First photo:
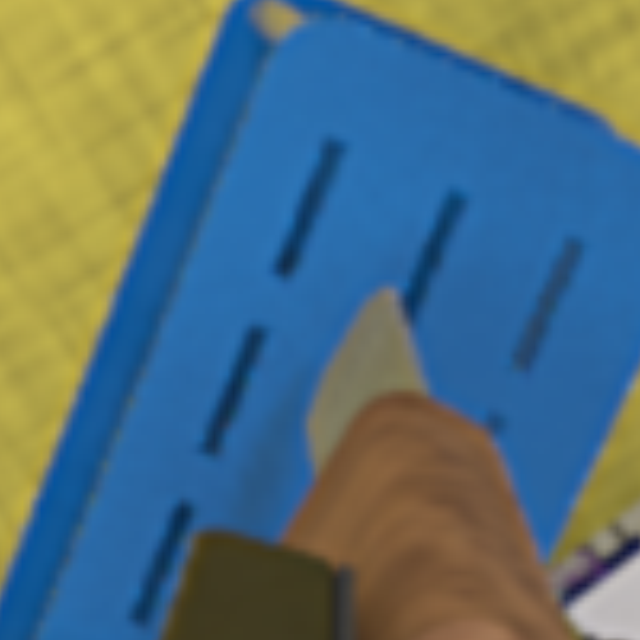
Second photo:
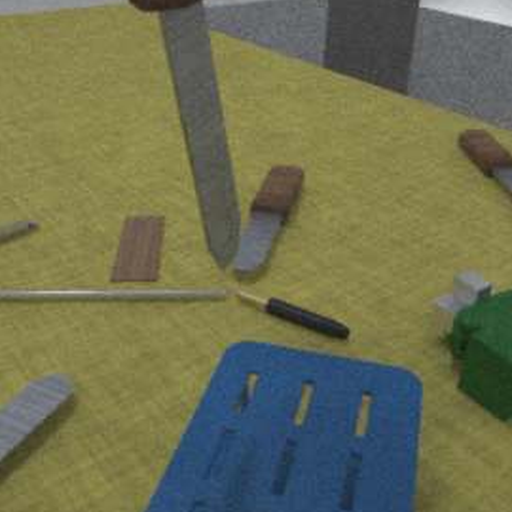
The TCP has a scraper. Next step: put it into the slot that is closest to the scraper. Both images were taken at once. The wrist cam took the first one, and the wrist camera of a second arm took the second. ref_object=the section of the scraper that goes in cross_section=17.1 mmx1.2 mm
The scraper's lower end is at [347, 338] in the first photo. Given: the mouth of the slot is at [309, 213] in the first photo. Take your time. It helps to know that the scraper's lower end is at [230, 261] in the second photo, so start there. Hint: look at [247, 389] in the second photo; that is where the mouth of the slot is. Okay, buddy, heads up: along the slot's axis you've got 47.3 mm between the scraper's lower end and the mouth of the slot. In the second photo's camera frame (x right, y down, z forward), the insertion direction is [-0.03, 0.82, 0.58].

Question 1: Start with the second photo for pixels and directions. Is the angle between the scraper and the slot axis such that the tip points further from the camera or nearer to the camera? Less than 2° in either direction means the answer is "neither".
neither

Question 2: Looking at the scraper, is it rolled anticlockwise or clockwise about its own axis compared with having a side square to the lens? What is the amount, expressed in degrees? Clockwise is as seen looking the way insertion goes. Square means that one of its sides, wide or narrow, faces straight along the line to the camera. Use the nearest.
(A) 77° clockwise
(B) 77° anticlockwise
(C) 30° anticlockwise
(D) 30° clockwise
D

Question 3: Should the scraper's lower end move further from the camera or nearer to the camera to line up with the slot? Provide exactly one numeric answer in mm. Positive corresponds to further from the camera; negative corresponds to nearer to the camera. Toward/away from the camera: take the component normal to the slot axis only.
4

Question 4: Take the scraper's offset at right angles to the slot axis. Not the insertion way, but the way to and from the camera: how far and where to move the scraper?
4 mm farther from the camera

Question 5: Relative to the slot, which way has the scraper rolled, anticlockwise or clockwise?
Clockwise
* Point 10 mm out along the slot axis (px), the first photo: [325, 230]
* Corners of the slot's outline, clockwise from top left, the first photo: [329, 141], [347, 148], [291, 283], [273, 276]
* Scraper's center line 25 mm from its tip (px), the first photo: [360, 399]
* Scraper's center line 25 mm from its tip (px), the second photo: [212, 168]
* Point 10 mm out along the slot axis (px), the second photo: [247, 364]
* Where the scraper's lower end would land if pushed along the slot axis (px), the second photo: [232, 398]
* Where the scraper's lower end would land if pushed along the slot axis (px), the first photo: [272, 239]

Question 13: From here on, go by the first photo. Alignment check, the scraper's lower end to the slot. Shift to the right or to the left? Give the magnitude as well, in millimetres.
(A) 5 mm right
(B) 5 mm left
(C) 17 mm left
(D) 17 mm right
A

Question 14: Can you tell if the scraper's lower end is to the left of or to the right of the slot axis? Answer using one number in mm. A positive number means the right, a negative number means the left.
-5
